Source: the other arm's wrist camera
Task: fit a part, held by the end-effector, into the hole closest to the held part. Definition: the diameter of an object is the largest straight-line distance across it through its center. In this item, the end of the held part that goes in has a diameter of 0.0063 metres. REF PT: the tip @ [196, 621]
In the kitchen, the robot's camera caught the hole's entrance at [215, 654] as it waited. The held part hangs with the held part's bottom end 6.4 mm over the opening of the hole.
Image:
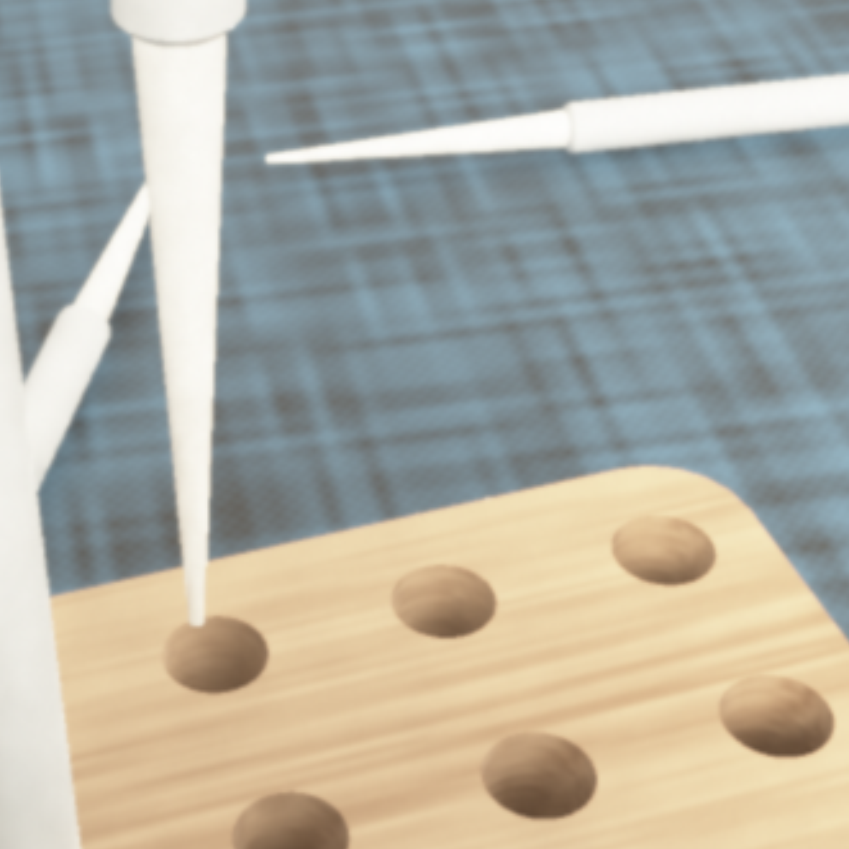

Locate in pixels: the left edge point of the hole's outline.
[161, 656]

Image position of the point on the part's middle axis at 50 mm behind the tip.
[180, 80]

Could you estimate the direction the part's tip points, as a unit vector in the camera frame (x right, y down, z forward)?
[0.03, 0.73, 0.69]

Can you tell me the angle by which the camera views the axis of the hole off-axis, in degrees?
44 deg

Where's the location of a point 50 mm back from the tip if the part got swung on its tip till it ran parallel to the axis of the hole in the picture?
[170, 92]

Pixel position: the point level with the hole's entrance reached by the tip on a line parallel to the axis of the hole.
[198, 673]

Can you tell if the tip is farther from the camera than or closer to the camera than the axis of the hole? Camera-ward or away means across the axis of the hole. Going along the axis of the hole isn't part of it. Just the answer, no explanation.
Closer

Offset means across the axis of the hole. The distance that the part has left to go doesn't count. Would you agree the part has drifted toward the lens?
Yes

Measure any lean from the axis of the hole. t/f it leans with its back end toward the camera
false

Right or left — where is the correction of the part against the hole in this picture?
Right

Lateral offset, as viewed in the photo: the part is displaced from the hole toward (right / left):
Left

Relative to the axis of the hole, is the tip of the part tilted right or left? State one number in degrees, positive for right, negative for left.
-1
